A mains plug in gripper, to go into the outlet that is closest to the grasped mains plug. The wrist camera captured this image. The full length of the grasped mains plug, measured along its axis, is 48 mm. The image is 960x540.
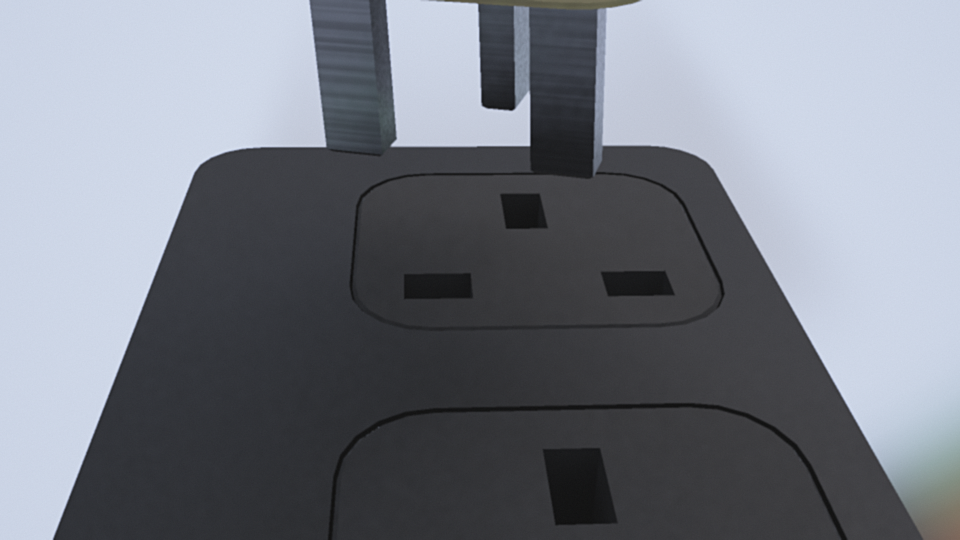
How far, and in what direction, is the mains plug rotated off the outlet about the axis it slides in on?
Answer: 21 degrees clockwise

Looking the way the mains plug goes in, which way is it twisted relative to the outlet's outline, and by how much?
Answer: Clockwise, 21°

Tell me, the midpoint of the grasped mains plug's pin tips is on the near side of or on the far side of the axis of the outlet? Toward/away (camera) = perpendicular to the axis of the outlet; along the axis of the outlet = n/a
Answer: near side

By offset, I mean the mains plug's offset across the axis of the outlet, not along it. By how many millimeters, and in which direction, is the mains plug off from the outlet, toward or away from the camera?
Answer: 0.6 mm toward the camera
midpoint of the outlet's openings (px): (529, 241)
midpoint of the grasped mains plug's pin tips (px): (489, 123)
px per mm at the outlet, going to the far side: 4.3
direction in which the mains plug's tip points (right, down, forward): [0.03, 0.86, 0.51]
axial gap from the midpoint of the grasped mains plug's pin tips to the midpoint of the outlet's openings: 15.0 mm
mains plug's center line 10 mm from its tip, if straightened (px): (491, 34)
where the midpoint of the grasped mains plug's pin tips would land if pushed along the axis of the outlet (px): (485, 241)
